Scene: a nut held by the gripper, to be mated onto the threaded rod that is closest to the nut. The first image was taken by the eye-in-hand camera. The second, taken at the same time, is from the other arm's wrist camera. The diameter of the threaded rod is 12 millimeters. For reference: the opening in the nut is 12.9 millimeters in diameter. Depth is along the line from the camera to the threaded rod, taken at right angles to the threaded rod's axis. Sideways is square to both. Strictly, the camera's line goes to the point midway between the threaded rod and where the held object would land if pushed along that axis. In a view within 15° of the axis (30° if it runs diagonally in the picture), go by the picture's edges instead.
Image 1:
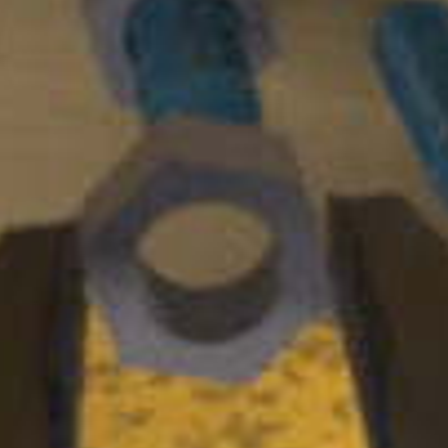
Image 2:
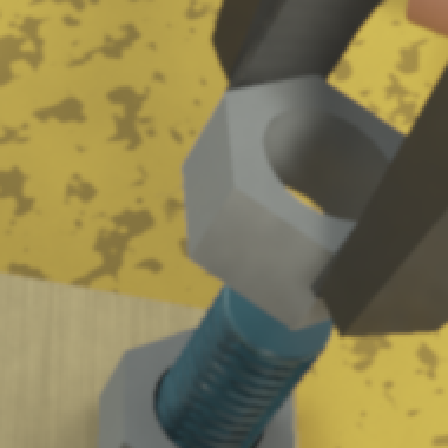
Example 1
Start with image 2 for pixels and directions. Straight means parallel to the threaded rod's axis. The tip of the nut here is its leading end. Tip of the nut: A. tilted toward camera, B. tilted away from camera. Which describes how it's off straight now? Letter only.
A
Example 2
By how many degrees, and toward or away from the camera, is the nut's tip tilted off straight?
7 degrees, toward the camera.
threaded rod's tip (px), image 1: (204, 123)
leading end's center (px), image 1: (204, 221)
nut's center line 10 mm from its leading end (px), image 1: (208, 273)
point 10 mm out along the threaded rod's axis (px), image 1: (216, 175)
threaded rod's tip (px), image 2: (280, 307)
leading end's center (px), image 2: (280, 235)
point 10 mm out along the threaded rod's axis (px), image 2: (319, 251)
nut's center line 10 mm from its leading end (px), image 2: (329, 164)
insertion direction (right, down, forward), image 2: [-0.32, 0.52, 0.79]
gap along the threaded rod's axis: 1.08 cm
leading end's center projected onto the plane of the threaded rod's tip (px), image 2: (239, 298)
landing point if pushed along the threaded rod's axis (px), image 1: (191, 162)
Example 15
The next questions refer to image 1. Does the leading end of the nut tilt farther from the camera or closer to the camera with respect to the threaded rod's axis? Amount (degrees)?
6° farther
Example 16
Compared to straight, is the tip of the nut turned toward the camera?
No
